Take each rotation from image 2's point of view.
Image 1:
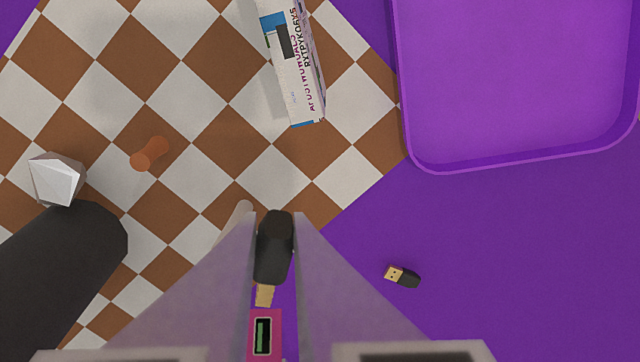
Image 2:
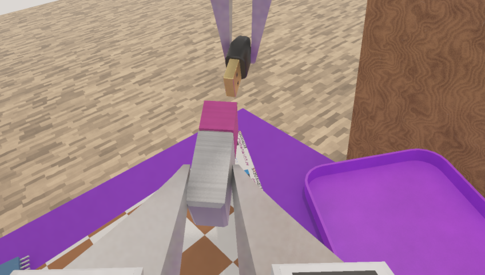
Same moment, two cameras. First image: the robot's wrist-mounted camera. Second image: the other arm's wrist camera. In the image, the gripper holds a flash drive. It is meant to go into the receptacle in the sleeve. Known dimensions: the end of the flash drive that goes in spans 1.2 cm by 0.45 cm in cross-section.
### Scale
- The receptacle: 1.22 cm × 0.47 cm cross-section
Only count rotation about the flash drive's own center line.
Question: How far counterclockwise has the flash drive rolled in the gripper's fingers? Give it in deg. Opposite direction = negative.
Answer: 3
